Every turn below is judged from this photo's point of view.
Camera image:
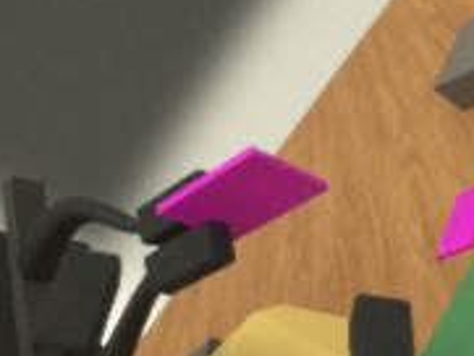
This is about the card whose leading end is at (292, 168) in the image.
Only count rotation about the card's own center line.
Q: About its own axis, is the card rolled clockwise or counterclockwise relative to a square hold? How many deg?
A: clockwise, 10°
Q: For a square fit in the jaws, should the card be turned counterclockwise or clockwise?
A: counterclockwise
